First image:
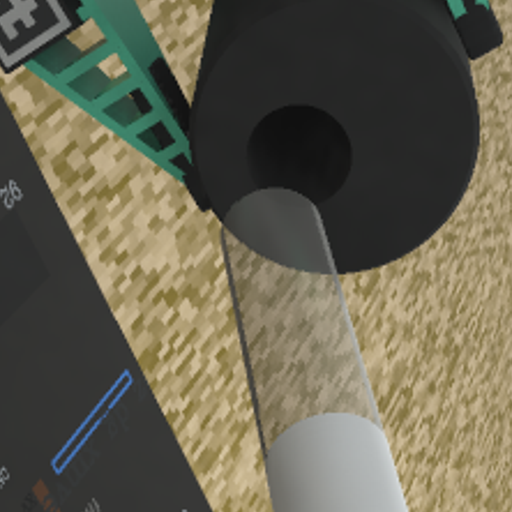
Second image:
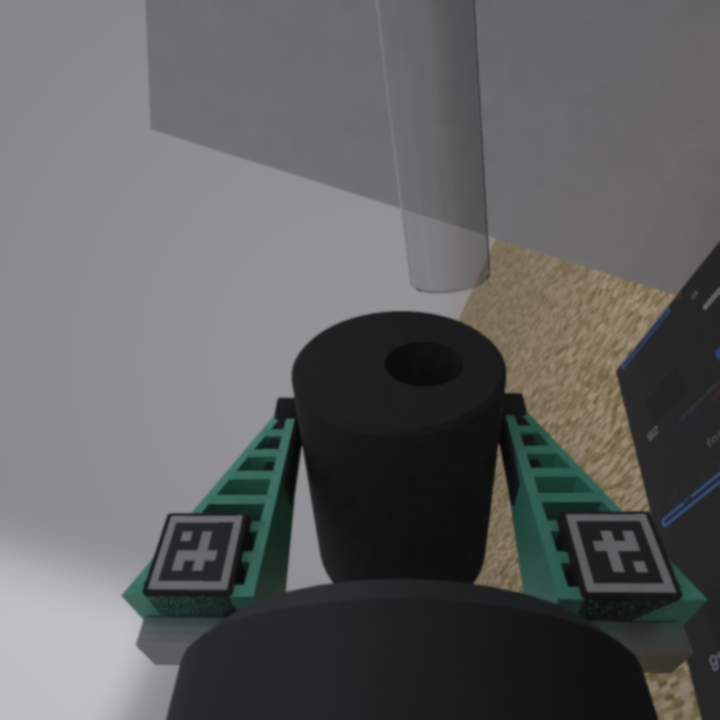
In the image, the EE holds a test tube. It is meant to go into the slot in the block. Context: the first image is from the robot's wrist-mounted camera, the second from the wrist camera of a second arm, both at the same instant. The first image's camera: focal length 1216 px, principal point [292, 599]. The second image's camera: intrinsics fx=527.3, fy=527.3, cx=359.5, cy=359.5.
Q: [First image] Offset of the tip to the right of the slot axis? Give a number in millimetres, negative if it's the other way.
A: -4.2
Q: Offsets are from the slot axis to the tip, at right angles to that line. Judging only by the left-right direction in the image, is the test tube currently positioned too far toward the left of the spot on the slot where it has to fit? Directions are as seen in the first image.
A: Yes
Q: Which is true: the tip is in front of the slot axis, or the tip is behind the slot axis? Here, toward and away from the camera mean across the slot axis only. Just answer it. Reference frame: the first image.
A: Behind
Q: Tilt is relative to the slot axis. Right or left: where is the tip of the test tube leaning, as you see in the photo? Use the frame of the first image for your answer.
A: left
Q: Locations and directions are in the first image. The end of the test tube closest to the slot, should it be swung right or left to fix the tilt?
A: It should be swung right.
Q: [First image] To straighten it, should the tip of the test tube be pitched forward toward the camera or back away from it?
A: The tip should be pitched back away from the camera.
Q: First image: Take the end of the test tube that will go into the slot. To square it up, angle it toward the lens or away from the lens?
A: Away from the lens
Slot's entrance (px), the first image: [299, 157]
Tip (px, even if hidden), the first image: [270, 231]
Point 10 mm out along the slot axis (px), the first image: [297, 182]
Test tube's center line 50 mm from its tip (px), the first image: [317, 422]
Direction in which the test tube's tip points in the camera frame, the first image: [-0.15, -0.75, 0.64]
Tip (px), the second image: [449, 282]
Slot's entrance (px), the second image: [423, 362]
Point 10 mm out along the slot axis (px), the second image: [424, 327]
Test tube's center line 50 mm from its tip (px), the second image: [427, 23]
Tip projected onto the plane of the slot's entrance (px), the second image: [446, 360]
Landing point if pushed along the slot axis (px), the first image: [275, 176]
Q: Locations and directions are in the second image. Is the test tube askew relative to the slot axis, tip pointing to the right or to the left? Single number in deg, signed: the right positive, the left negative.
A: 7
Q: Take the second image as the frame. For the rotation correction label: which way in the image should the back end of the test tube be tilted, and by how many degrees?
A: Right, 7°
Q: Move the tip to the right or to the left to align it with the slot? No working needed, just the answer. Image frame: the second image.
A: Left
